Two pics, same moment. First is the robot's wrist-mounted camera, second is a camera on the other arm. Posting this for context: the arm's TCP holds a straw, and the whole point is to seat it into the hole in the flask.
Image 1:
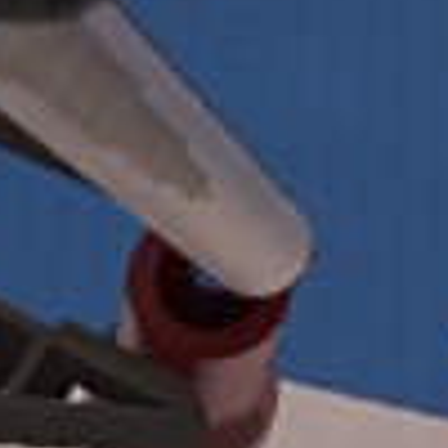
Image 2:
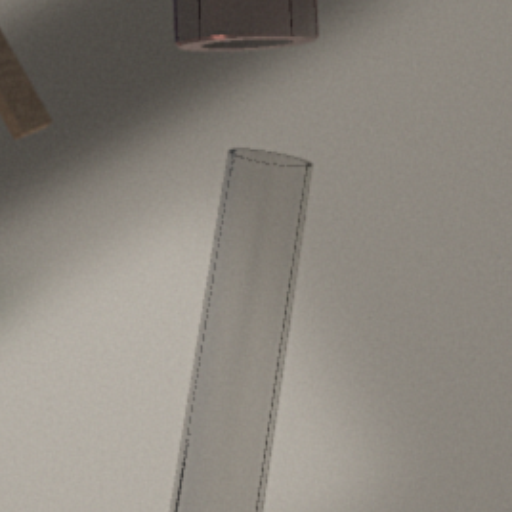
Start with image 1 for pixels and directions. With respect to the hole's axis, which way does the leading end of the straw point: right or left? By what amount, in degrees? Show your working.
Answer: Leading end at (257, 245)
50 mm back along its center line: (142, 137)
If it were straight, that would be at (316, 59)
The difference has a component of 146.3 px left
At about 14.46 px/mm, that's 146.3 / 14.46 = 10.1 mm
Its tail end leans asin(10.1 / 50) = 12° that way, so its leading end points right
So: right, 12°
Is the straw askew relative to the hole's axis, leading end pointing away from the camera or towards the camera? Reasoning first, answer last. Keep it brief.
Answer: Leading end at (257, 245)
50 mm back along its center line: (142, 137)
If it were straight, that would be at (316, 59)
The difference has a component of 107.7 px towards the camera
At about 13.26 px/mm, that's 107.7 / 13.26 = 8.1 mm
Its tail end leans asin(8.1 / 50) = 9° that way, so its leading end points away from the camera
So: away
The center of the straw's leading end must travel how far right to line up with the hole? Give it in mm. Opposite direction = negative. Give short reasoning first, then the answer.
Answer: Leading end at (257, 245), hole at (208, 281)
Gap along the axis ≈ 12.5 mm
Pushed straight in, it lands at (246, 279)
Its miss has a component of 36.3 px right
Scale that way ≈ 10.79 px/mm
Offset = 36.3 / 10.79 = 3.4 mm
So: -3.4
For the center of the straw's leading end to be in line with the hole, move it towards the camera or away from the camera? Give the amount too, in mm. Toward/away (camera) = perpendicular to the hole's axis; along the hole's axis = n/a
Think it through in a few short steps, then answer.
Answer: Image 1: leading end at (257, 245), hole at (208, 281)
Image 2: leading end at (270, 158), hole at (246, 44)
Let g be the gap along the axis, d the offset away from image 1's camera, and s the offset to the right in image 1
s ≈ 3.4 mm
In image 1 it looks 4.3 mm out along the axis: 0.26 g + 0.97 d - 0.03 s = 4.3
In image 2 it looks 12.7 mm out along the axis: 1.0 g - 0.02 d + 0.09 s = 12.7
Solving: g = 12.4 mm, d = 1.2 mm
So: towards, 1.2 mm
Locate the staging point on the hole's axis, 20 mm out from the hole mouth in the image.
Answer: (222, 225)
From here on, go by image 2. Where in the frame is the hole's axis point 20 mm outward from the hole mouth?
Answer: (256, 229)
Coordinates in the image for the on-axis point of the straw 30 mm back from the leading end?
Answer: (226, 440)
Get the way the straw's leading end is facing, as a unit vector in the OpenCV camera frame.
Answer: [0.19, -0.96, 0.20]
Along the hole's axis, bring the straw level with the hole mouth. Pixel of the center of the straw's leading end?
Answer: (264, 45)
